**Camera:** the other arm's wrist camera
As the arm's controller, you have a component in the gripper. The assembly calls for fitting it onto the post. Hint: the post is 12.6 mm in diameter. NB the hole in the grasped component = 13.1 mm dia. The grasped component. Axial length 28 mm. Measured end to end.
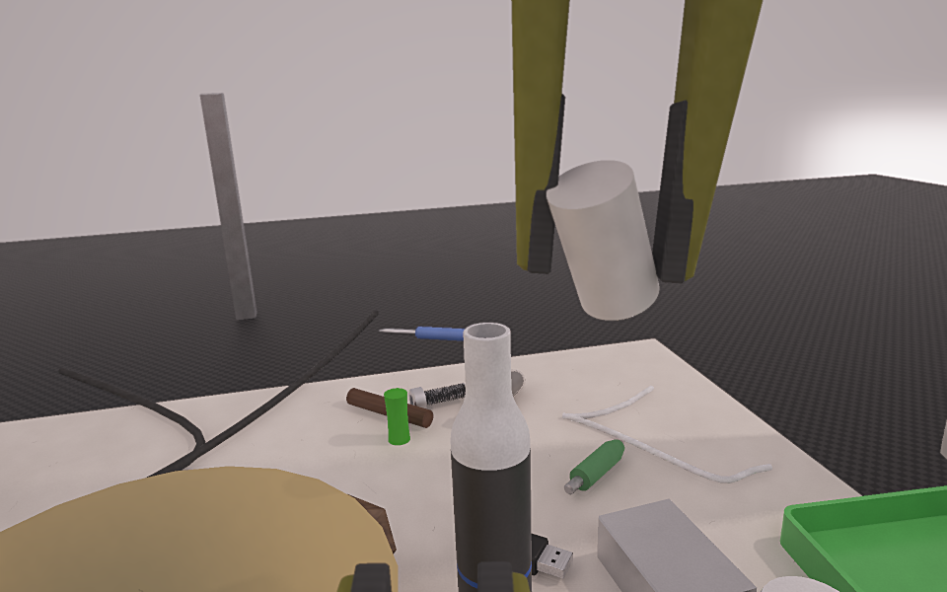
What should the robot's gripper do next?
Tilt the component's tail end 16° right and 20° away from the camera, pivoting on its lower end. Move the component 31 mm left and 26 mm away from the camera. Then slide it straight on.
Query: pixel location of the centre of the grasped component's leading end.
(619, 294)
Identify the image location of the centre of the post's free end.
(486, 330)
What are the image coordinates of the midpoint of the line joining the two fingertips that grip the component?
(602, 272)
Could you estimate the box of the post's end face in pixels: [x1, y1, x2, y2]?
[463, 322, 510, 339]
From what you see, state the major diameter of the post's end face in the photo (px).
47
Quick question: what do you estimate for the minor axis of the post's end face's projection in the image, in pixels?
17
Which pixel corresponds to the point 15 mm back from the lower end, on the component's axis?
(604, 238)
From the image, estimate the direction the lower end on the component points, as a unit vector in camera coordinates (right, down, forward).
[0.34, 0.75, 0.56]
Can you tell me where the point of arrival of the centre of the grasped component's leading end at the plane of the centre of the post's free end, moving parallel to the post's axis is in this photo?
(616, 375)
